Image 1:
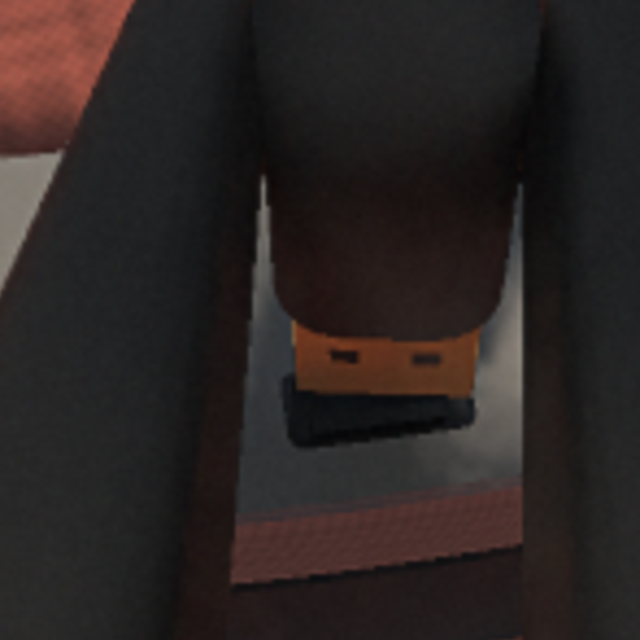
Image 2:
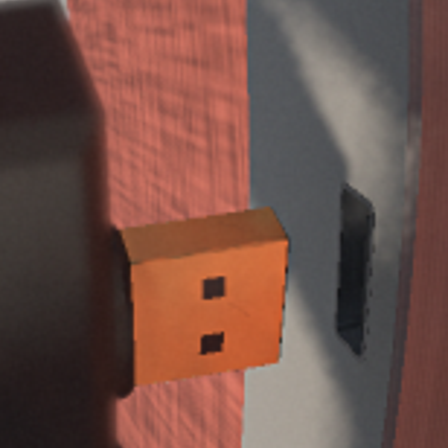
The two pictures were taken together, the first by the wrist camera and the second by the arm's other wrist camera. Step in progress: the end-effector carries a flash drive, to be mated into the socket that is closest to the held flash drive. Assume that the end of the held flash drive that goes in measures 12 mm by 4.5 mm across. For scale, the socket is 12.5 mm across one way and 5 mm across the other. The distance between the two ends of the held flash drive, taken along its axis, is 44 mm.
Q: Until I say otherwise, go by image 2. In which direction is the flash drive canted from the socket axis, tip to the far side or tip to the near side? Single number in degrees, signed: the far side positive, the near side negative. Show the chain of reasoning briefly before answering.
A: If it were straight, the flash drive would be seen about 70° from end-on
It's seen about 74° from end-on
Its tail end leans 74 - 70 = 4° to the far side, so its tip points to the near side
=> -4
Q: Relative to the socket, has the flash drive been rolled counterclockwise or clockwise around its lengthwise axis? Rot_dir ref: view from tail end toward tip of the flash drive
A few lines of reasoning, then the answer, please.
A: Across its tip, its midline runs from [272, 346] to [281, 220]
Matched to the socket, that would run from [276, 355] to [276, 213]
So it's rolled about 12° clockwise
=> clockwise
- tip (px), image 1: [385, 366]
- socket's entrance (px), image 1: [378, 401]
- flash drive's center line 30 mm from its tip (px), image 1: [394, 113]
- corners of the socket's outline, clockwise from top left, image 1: [286, 380], [457, 358], [470, 420], [296, 443]
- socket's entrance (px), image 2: [353, 273]
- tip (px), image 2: [277, 286]
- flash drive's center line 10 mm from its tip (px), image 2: [149, 306]
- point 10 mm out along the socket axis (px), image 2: [235, 293]
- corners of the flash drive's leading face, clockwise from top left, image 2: [272, 204], [291, 238], [280, 364], [264, 328]
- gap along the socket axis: 6.6 mm
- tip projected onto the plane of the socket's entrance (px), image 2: [354, 273]
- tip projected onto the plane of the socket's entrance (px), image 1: [379, 401]
